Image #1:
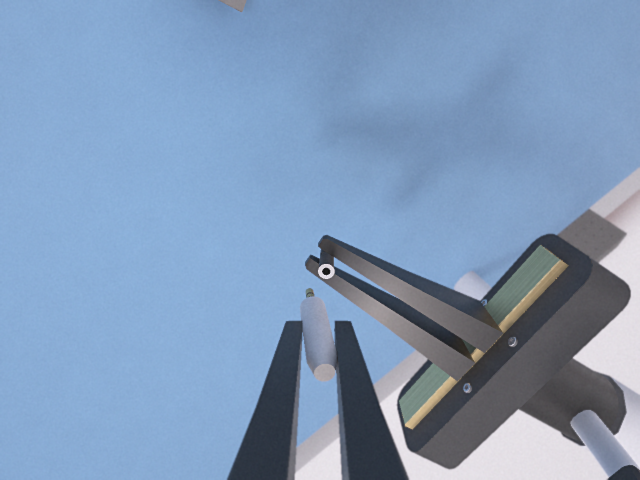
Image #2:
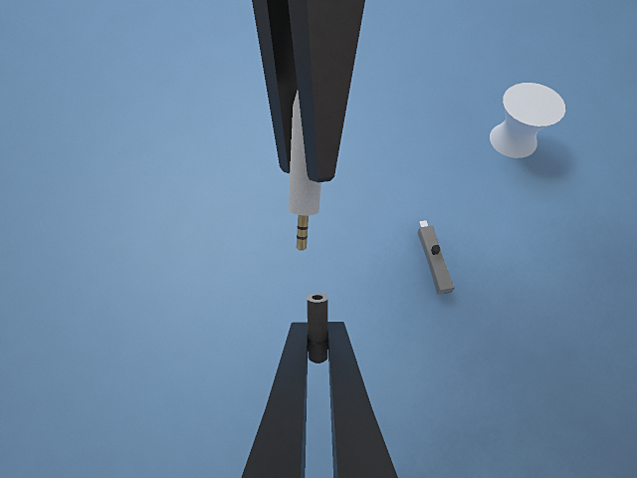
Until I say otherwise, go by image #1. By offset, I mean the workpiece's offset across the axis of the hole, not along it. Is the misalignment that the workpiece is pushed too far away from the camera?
Yes
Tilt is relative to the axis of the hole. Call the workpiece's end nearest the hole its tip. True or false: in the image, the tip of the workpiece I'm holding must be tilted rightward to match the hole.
True
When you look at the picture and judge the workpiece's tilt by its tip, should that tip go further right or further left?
The tip should go further right.
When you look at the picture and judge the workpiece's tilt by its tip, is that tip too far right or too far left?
The tip is too far left.
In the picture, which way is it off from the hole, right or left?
left
